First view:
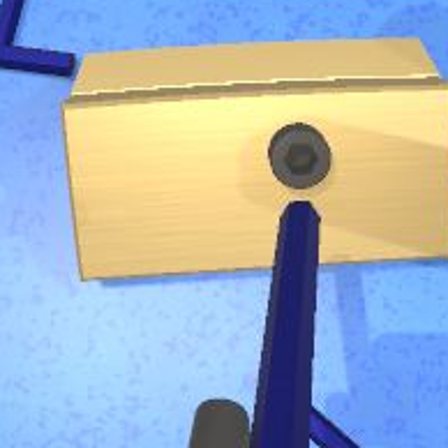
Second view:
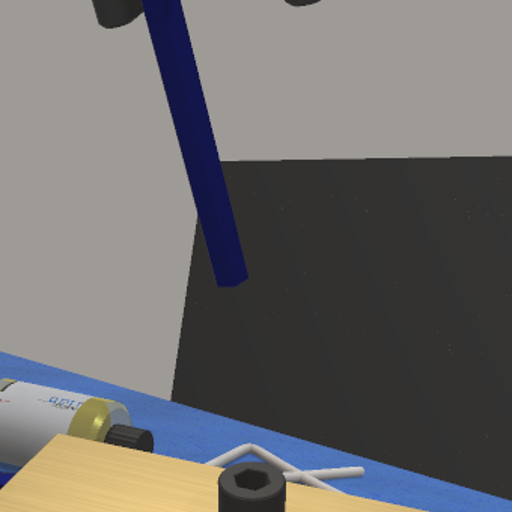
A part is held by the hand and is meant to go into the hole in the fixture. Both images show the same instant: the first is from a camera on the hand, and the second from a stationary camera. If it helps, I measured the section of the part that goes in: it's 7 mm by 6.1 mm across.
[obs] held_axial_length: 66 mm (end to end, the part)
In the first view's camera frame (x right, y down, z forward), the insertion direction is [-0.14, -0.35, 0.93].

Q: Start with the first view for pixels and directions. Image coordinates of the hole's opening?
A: [301, 159]
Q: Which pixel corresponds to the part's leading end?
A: [300, 215]
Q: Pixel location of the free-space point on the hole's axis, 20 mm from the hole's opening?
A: [310, 181]
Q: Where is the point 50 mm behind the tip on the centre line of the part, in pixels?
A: [281, 417]
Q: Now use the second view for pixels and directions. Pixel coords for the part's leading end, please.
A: [232, 279]
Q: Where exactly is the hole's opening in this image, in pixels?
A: [251, 479]
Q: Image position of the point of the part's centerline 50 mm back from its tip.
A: [166, 23]
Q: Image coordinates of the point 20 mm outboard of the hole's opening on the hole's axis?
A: [252, 392]
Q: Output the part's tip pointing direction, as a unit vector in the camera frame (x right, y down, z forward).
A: [0.22, 0.84, 0.50]
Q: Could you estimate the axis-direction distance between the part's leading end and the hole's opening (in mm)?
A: 43 mm
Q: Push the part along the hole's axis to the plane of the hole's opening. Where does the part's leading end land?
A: [233, 475]
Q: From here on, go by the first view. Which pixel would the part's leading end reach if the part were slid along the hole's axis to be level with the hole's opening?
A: [282, 161]
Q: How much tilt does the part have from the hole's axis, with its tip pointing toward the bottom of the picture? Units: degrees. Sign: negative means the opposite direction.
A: -12
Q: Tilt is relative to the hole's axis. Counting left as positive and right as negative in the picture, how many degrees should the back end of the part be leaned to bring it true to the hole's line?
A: -8°
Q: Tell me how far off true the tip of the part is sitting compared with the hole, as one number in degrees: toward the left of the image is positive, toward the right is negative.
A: -8°
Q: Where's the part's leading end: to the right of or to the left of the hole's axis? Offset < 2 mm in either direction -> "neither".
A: Left
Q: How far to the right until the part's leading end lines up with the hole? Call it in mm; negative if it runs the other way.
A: 4
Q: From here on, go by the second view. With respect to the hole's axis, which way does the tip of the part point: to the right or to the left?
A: Right
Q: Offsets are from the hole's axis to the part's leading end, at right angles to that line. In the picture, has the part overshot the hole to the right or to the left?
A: It has overshot to the left.
